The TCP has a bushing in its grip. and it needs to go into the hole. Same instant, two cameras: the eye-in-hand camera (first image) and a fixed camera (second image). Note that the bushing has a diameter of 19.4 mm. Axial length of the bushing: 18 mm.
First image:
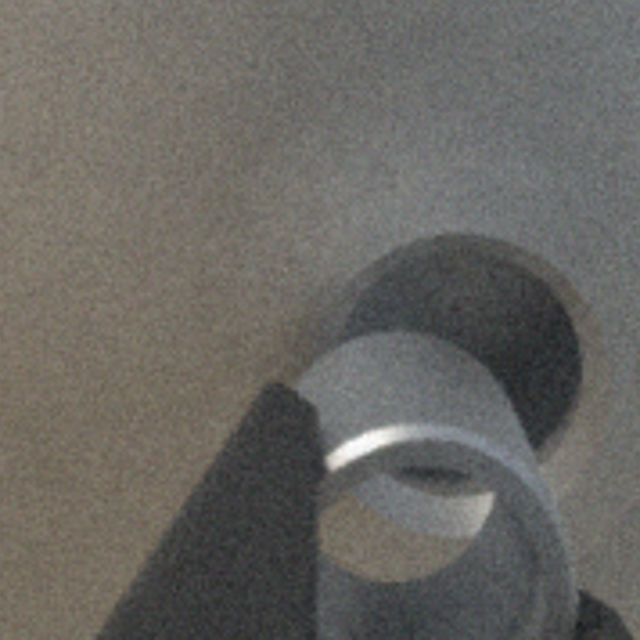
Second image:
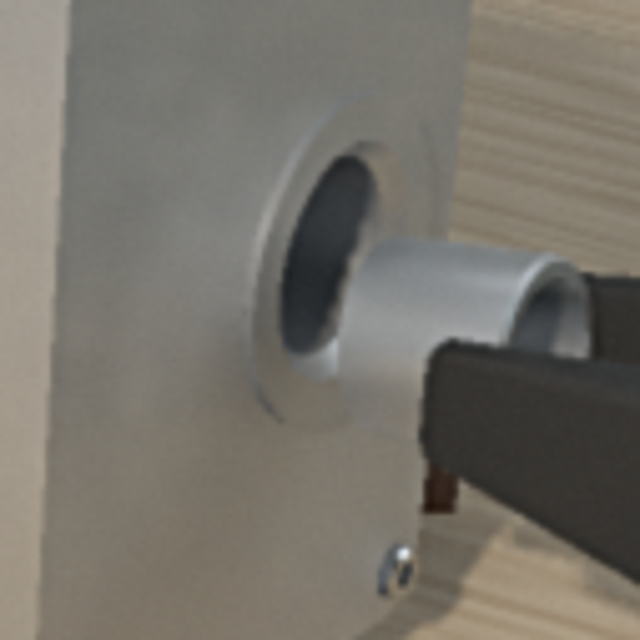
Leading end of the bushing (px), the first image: (395, 470)
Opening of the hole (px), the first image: (460, 385)
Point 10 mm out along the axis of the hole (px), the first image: (467, 457)
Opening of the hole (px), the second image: (345, 261)
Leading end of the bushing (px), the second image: (390, 335)
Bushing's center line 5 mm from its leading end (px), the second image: (435, 341)
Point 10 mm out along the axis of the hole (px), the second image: (434, 287)
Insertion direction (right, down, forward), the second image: [-0.88, -0.28, 0.38]
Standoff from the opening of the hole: 7 mm
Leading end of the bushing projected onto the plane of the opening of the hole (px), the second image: (326, 316)
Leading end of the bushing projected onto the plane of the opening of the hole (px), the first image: (396, 416)

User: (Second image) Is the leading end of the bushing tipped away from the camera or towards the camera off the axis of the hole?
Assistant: Away

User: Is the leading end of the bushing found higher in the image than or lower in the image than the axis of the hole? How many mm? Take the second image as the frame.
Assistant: Lower, 6 mm

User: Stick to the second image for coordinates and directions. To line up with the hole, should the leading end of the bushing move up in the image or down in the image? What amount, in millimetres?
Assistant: Up, 6 mm

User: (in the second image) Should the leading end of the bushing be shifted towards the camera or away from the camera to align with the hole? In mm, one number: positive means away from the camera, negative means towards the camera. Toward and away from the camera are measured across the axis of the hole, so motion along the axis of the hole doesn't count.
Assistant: 1

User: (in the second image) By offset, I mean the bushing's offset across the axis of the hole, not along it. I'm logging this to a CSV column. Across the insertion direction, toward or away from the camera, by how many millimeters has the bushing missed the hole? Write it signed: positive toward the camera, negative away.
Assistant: 1

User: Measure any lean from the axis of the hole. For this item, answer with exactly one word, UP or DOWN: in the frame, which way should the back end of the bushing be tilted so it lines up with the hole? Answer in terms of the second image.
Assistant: DOWN
